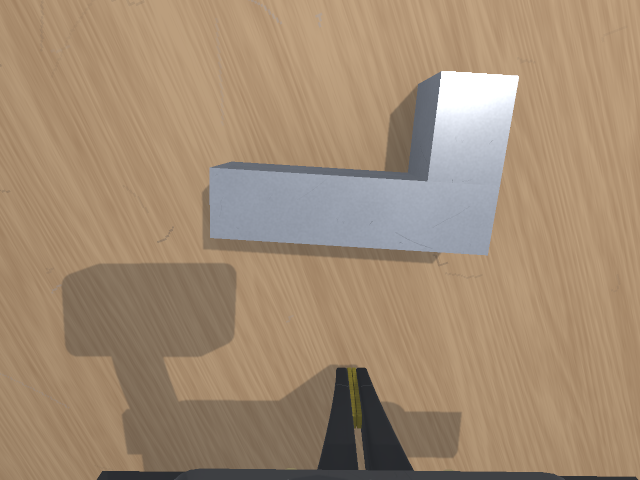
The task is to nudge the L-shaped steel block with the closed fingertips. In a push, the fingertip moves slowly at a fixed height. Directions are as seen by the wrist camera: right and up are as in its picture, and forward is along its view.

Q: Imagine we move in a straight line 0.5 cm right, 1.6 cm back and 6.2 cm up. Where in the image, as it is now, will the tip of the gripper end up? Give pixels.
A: (372, 197)

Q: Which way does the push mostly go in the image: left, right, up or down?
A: up

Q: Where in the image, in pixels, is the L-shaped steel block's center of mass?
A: (376, 186)

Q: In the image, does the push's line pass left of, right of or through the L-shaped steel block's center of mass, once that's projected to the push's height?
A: Through it

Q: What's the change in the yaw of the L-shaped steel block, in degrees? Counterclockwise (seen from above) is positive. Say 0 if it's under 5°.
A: 0
